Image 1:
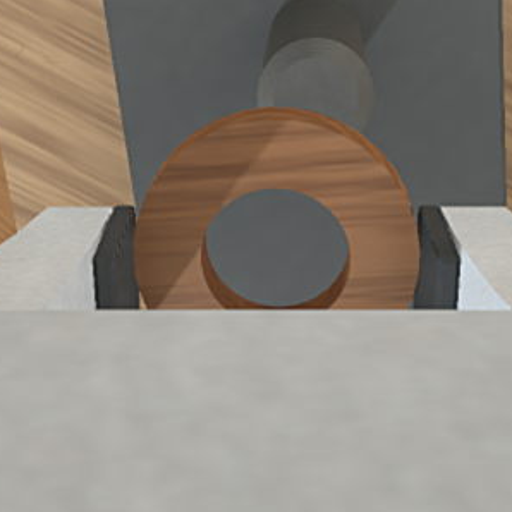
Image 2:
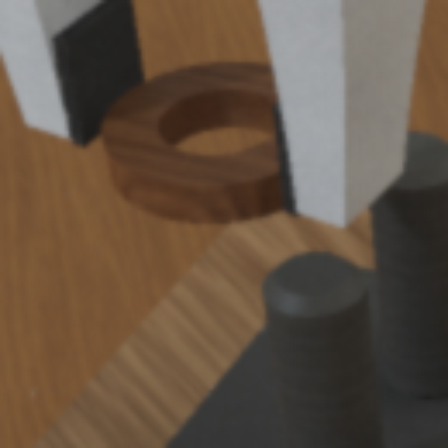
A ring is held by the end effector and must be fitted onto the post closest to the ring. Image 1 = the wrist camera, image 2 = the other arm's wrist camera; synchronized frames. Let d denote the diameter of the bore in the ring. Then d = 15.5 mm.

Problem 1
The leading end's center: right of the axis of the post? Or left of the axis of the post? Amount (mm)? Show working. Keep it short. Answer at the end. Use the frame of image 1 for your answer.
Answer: Leading end at (277, 240), post at (315, 100)
Gap along the axis ≈ 22.6 mm
Pushed straight on, it lands at (282, 179)
Its miss has a component of 30.5 px left
Scale that way ≈ 7.98 px/mm
Offset = 30.5 / 7.98 = 3.8 mm
Answer: 3.8 mm left
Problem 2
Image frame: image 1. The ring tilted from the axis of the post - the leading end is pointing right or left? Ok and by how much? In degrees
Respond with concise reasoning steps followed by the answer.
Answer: Leading end at (277, 240)
10 mm back along its center line: (274, 276)
If it were straight, that would be at (274, 276)
The difference has a component of 0.9 px left
At about 10.05 px/mm, that's 0.9 / 10.05 = 0.1 mm
Its tail end leans asin(0.1 / 10) = 1° that way, so its leading end points right
Answer: 1 deg right
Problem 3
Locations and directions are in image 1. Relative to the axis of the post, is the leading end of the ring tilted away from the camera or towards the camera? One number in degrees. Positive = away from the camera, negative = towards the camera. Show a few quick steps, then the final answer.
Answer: Leading end at (277, 240)
10 mm back along its center line: (274, 276)
If it were straight, that would be at (274, 276)
The difference has a component of 0.4 px away from the camera
At about 9.3 px/mm, that's 0.4 / 9.3 = 0.0 mm
Its tail end leans asin(0.0 / 10) = 0° that way
Answer: 0
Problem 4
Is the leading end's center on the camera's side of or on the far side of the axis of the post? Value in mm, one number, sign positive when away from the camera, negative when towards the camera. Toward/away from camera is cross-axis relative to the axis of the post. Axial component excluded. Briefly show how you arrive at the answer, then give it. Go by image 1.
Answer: Image 1: leading end at (277, 240), post at (315, 100)
Image 2: leading end at (225, 160), post at (313, 273)
Let g be the gap along the axis, d the offset away from image 1's camera, and s the offset to the right in image 1
s ≈ -3.8 mm
In image 1 it looks 14.8 mm out along the axis: 0.23 g + 0.97 d + 0.06 s = 14.8
In image 2 it looks 15.3 mm out along the axis: 0.82 g - 0.45 d - 0.35 s = 15.3
Solving: g = 22.6 mm, d = 10.1 mm
Answer: 10.1
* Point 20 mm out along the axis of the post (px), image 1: (316, 143)
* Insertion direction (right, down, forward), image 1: [0.03, -0.38, 0.92]
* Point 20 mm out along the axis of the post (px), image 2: (297, 147)
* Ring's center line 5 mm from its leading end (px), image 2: (220, 125)
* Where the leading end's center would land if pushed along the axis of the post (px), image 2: (248, 304)
